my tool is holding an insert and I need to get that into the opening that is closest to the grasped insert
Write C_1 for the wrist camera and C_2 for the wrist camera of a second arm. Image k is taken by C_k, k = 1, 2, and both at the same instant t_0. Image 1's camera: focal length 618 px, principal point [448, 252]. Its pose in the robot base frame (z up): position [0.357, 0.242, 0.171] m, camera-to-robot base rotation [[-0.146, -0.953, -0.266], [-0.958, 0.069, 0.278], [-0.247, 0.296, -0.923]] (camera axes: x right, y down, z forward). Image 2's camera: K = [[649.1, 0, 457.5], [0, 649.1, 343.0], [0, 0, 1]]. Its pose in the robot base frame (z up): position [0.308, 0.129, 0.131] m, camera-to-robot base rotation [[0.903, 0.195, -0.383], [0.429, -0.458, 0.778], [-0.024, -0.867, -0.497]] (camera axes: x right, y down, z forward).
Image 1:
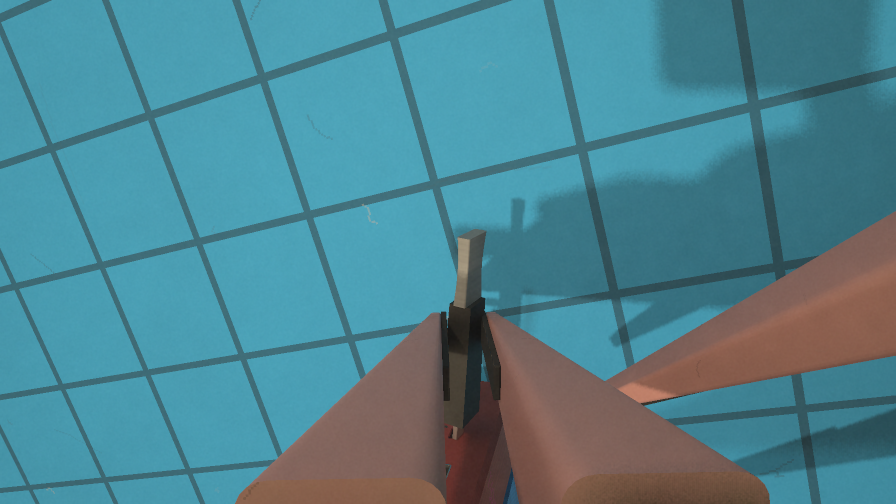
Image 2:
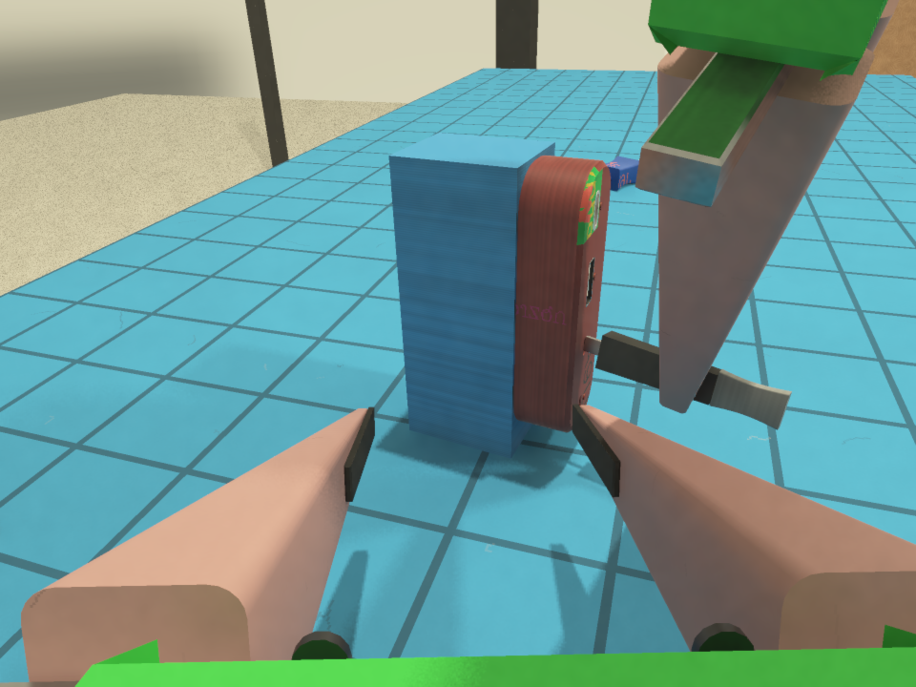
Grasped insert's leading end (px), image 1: [458, 435]
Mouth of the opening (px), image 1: [454, 432]
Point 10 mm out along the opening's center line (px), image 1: [448, 397]
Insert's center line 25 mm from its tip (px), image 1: [464, 345]
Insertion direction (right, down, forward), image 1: [0.15, 0.95, 0.27]
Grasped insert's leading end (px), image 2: [585, 343]
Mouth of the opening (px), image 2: [584, 346]
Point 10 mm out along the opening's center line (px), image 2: [619, 353]
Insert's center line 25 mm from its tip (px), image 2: [671, 372]
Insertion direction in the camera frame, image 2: [-0.90, -0.20, 0.38]
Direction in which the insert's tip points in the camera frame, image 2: [-0.80, -0.31, 0.52]
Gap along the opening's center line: 0.4 mm
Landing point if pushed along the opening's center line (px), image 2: [583, 342]
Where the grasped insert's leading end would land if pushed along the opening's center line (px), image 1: [458, 436]
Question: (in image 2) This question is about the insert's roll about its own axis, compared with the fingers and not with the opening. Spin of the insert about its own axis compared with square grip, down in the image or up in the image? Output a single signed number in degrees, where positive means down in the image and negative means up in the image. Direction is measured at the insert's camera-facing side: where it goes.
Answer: -28
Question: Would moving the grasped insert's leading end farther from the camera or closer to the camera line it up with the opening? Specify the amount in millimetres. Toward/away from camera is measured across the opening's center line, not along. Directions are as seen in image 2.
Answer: 2.3 mm farther
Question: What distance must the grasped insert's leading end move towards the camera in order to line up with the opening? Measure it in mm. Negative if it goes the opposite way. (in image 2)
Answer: -2.3
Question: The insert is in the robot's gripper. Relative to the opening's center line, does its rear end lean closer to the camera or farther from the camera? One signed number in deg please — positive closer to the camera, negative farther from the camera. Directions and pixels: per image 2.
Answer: 9
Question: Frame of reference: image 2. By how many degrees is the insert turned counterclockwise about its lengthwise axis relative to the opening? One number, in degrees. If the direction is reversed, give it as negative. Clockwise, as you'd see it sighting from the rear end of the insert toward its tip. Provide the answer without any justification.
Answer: -13
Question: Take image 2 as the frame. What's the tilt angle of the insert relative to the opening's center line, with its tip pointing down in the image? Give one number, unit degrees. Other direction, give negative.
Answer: -7
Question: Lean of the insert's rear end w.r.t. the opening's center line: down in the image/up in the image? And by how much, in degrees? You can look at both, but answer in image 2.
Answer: 7 degrees down
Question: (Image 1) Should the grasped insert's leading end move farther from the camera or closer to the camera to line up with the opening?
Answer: Farther
